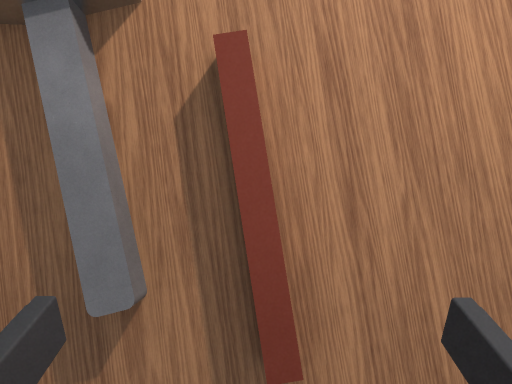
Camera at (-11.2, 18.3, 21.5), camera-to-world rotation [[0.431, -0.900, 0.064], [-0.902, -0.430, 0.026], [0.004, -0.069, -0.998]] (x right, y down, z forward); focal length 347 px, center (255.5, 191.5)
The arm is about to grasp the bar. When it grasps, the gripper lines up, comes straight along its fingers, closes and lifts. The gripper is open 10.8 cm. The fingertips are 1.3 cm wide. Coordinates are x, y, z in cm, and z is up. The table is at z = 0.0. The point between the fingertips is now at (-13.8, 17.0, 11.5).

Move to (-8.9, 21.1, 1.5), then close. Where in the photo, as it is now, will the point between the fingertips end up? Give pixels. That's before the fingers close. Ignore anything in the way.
(227, 159)

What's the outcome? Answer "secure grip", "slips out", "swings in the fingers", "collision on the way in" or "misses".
secure grip

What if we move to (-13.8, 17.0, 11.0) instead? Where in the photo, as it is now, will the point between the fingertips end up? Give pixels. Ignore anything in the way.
(254, 314)

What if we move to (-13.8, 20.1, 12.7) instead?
(144, 280)

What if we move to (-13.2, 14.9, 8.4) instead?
(314, 304)

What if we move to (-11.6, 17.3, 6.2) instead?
(269, 234)

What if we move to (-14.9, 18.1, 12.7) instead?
(194, 357)

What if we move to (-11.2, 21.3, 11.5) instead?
(160, 173)

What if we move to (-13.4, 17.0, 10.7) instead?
(259, 298)

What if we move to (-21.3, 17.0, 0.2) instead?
(199, 379)
